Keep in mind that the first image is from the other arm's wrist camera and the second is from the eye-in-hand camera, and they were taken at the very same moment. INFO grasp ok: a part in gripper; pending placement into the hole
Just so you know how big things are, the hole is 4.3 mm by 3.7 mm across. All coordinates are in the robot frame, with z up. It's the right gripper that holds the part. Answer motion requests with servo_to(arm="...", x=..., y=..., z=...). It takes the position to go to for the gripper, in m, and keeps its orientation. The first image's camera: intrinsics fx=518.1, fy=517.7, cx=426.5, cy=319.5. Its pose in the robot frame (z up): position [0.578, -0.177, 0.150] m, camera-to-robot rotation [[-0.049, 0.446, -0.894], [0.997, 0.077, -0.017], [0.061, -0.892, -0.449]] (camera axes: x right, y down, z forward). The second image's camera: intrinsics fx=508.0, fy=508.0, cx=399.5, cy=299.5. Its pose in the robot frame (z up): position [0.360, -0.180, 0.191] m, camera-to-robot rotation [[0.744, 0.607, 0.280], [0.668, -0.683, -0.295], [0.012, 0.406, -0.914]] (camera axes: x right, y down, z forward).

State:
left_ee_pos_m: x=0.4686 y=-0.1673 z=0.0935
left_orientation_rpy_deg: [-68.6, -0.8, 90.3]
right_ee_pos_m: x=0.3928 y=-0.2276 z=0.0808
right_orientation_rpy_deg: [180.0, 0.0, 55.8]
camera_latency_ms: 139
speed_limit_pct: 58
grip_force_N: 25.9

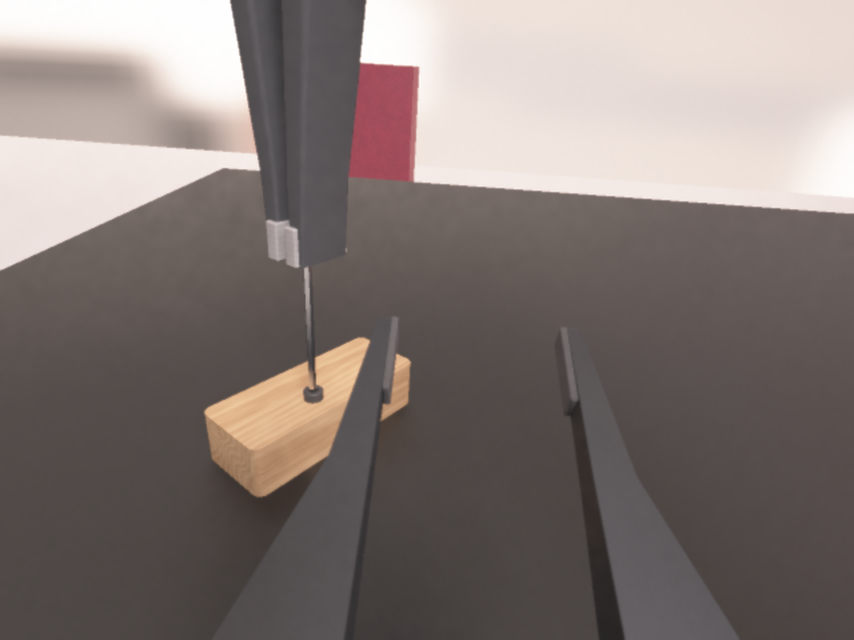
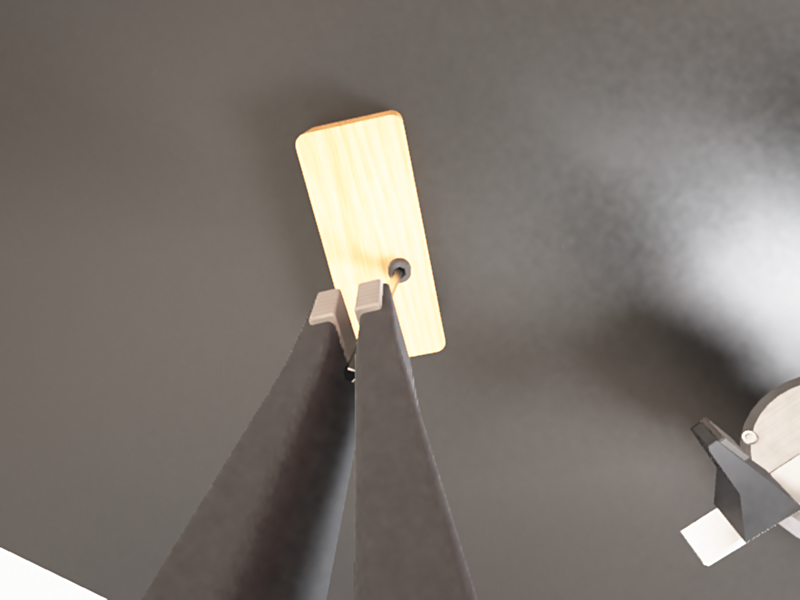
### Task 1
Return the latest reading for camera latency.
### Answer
139 ms
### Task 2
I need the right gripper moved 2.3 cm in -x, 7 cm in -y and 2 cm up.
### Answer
servo_to(arm="right", x=0.3698, y=-0.2976, z=0.1008)
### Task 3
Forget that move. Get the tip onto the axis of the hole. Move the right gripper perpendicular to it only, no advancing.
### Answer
servo_to(arm="right", x=0.3932, y=-0.2272, z=0.0808)
